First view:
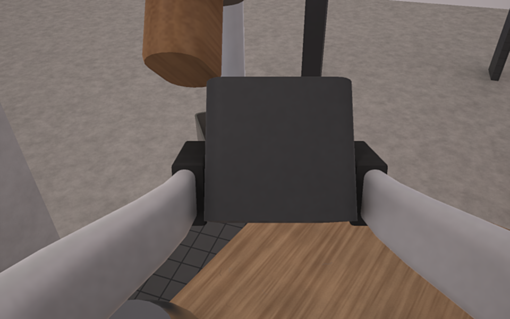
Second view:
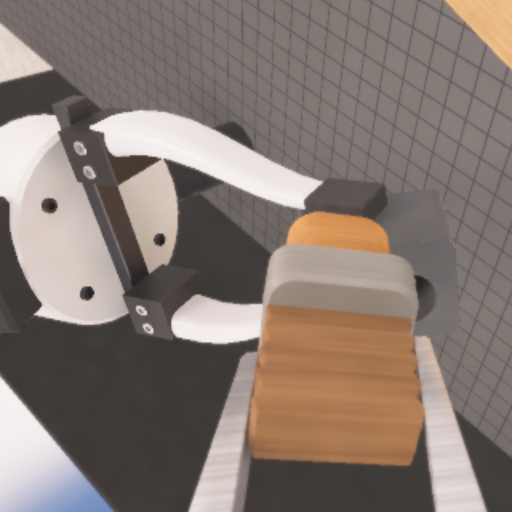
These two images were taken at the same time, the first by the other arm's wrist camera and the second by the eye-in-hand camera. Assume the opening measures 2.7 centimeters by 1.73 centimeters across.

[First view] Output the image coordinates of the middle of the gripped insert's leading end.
[183, 71]
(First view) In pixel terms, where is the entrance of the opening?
[283, 108]
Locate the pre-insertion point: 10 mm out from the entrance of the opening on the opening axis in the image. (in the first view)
[283, 74]
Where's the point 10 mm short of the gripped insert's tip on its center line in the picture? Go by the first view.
[185, 35]
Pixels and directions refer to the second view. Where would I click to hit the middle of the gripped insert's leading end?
[338, 240]
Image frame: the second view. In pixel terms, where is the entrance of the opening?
[389, 303]
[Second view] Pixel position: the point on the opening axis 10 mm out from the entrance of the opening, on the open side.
[391, 324]
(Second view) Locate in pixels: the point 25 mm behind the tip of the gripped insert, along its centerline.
[338, 296]
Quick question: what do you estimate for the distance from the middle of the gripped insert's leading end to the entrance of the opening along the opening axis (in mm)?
6.6
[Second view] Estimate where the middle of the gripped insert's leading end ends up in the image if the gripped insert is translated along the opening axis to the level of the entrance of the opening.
[339, 227]
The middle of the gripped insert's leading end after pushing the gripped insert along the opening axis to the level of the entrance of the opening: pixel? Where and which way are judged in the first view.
[183, 96]
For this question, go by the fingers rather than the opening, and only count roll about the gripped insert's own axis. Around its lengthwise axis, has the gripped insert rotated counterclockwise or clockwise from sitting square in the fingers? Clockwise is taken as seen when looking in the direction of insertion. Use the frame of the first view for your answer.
clockwise
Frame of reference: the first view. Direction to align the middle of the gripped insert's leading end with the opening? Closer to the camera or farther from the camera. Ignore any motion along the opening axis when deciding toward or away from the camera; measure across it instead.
farther
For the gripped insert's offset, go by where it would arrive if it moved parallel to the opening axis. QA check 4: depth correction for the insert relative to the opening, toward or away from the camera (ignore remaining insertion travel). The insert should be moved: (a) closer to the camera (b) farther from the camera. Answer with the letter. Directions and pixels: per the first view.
b
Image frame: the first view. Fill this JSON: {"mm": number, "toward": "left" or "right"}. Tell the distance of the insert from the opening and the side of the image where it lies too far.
{"mm": 26.6, "toward": "left"}
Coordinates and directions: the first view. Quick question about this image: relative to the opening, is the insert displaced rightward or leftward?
It's displaced leftward.
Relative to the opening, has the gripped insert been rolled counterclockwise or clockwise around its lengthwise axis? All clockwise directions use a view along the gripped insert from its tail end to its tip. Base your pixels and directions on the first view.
clockwise
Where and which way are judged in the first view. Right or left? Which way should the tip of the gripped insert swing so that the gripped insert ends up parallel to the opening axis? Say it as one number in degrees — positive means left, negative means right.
-0.7
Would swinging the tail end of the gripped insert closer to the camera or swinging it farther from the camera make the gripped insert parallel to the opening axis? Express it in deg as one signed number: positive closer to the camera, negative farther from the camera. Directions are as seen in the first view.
0.0
